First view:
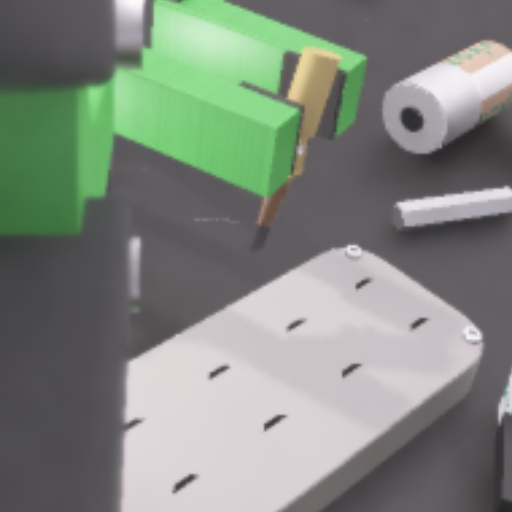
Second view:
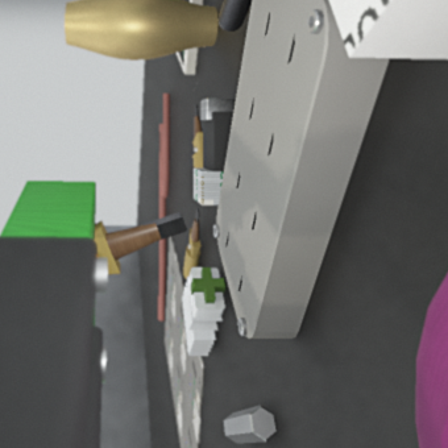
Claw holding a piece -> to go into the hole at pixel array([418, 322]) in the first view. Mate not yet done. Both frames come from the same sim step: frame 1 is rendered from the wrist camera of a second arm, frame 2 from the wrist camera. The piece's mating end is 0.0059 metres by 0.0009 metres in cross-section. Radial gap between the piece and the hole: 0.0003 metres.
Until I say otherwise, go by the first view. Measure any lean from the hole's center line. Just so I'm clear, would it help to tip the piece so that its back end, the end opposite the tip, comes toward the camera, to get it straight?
Yes
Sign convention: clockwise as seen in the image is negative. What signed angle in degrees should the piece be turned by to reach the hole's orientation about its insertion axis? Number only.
-13.9
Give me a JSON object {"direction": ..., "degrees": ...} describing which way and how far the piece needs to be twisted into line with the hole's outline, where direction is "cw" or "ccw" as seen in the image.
{"direction": "cw", "degrees": 13.9}
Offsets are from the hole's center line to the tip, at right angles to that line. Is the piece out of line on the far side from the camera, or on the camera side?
On the camera side, 13.5 mm.
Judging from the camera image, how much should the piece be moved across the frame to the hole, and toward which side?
41.5 mm toward the right
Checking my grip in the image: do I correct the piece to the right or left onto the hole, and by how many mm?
Right, 41.5 mm
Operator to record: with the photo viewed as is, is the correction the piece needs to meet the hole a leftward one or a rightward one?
Rightward
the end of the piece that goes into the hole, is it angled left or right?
left
